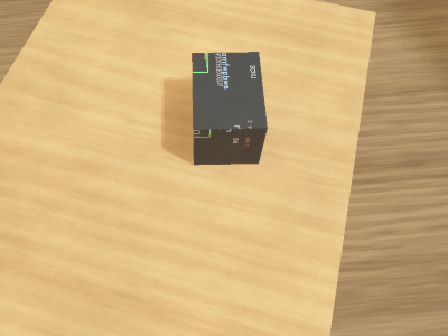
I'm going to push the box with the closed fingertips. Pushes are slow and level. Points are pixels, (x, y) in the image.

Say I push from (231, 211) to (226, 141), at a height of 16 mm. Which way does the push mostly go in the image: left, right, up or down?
up

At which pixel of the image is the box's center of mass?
(225, 109)

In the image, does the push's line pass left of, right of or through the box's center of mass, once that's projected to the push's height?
Through it

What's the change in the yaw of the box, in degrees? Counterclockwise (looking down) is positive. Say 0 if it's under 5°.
0
